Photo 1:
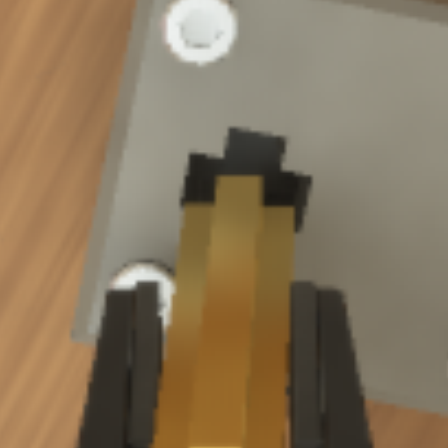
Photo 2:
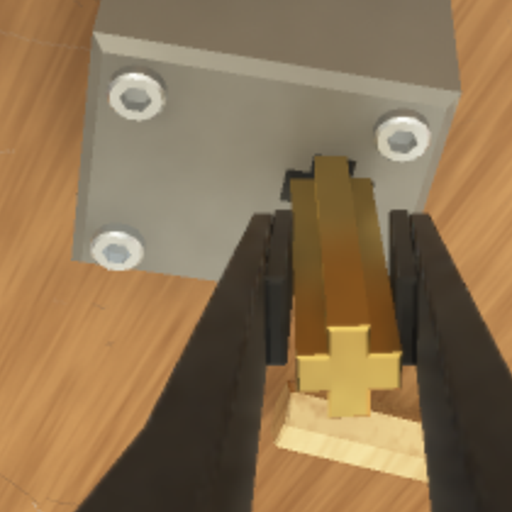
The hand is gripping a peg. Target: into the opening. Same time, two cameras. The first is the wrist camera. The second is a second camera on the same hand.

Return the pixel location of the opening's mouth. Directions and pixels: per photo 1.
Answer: [245, 192]

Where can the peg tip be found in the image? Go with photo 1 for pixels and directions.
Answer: [240, 223]

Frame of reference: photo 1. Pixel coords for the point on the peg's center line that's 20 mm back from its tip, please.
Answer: [228, 356]

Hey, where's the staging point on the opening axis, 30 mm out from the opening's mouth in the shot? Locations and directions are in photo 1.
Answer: [249, 280]

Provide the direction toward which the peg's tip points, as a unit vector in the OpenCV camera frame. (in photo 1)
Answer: [0.05, -0.49, 0.87]

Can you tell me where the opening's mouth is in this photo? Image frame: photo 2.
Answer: [326, 191]

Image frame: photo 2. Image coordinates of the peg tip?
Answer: [330, 192]

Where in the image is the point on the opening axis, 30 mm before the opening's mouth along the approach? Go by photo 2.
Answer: [324, 393]

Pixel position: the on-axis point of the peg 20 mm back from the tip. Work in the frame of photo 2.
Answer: [339, 274]

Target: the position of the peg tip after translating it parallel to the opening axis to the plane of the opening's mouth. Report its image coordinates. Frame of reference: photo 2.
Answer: [330, 178]

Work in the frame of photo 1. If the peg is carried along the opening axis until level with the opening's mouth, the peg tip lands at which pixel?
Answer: [239, 216]

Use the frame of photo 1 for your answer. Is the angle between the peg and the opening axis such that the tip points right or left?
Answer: right

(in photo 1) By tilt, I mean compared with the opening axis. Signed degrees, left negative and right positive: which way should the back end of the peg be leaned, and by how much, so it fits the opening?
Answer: +3°

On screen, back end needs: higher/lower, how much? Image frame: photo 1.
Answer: Higher, 17°

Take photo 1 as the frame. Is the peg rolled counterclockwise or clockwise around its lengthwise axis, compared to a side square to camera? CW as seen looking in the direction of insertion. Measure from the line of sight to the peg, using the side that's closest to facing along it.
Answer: counterclockwise

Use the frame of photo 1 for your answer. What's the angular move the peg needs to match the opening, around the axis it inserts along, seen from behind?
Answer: 11 degrees clockwise

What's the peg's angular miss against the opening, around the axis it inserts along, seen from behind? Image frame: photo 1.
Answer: 11 degrees counterclockwise

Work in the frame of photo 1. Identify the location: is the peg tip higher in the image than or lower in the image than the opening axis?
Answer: lower

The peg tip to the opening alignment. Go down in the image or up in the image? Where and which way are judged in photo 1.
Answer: up
